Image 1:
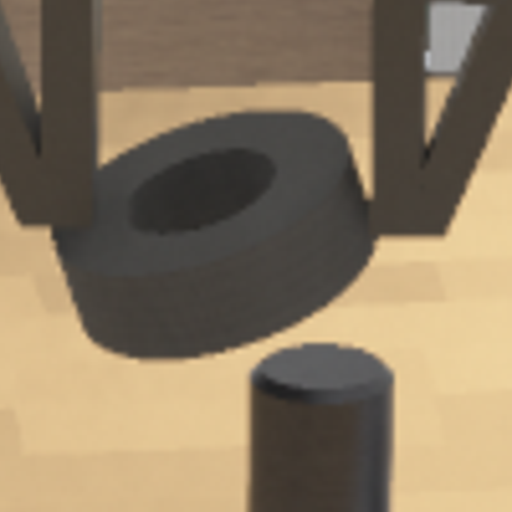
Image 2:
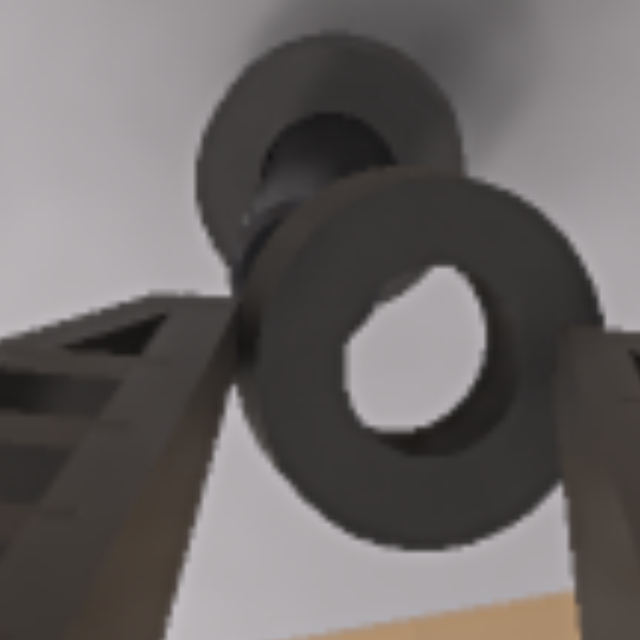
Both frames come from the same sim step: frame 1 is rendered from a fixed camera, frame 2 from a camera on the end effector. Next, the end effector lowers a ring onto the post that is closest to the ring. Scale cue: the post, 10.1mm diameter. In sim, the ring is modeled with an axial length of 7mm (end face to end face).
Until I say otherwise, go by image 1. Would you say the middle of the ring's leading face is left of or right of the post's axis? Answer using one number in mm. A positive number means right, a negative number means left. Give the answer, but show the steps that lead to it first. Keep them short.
Leading end at (230, 278), post at (321, 366)
Gap along the axis ≈ 5.6 mm
Pushed straight on, it lands at (229, 353)
Its miss has a component of 92.9 px left
Scale that way ≈ 14.5 px/mm
Offset = 92.9 / 14.5 = 6.4 mm
=> -6.4

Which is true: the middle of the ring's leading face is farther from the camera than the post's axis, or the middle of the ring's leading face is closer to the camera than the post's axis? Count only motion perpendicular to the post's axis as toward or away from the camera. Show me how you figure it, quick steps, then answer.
Image 1: leading end at (230, 278), post at (321, 366)
Image 2: leading end at (401, 340), post at (304, 278)
Let g be the gap along the axis, d the offset away from image 1's camera, and s the offset to the right in image 1
s ≈ -6.4 mm
In image 1 it looks 6.0 mm out along the axis: 0.93 g + 0.37 d = 6.0
In image 2 it looks 2.1 mm out along the axis: 0.28 g + 0.93 d + 0.23 s = 2.1
Solving: g = 5.6 mm, d = 2.2 mm
=> Farther

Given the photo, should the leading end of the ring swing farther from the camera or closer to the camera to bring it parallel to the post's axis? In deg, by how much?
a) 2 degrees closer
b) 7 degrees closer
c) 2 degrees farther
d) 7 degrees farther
b
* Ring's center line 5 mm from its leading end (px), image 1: (208, 217)
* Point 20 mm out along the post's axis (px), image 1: (326, 92)
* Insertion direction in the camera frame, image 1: [0.04, 0.90, 0.44]
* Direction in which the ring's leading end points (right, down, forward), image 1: [0.35, 0.80, 0.49]
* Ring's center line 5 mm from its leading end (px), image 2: (425, 355)
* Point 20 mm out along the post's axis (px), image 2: (278, 381)
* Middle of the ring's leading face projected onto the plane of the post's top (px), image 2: (403, 313)
